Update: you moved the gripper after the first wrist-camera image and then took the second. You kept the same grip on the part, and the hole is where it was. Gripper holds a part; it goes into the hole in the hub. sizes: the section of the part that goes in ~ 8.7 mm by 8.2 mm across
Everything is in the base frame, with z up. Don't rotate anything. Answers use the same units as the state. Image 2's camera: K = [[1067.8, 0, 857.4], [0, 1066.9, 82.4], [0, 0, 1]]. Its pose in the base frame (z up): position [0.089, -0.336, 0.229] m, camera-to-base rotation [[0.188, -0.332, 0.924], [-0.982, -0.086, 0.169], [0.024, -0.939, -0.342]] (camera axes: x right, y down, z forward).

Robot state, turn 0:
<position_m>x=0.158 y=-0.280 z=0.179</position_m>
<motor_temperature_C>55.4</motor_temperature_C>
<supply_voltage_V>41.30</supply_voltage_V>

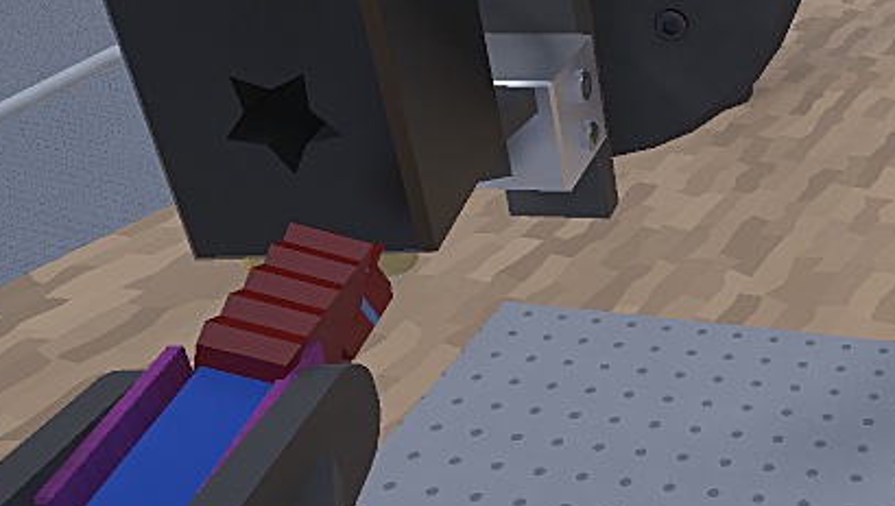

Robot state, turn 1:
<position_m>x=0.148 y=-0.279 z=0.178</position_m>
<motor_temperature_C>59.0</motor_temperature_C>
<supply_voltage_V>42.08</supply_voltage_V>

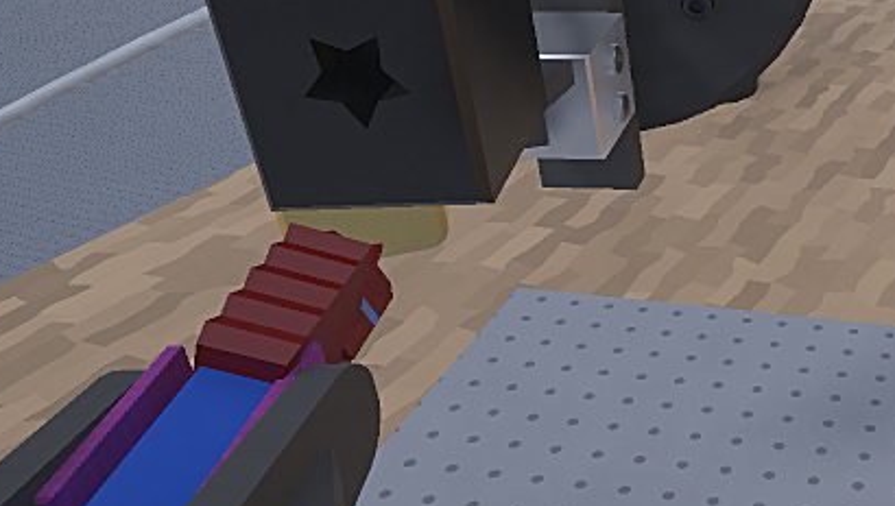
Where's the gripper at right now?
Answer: x=0.148 y=-0.279 z=0.178

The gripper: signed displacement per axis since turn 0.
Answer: x=-0.010 y=0.001 z=-0.001

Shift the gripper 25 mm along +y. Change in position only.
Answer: x=0.000 y=0.025 z=0.000
